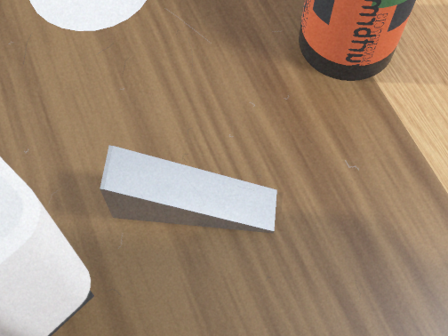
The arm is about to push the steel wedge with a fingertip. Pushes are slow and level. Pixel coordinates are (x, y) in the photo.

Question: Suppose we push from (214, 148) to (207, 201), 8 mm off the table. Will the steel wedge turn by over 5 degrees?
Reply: Yes
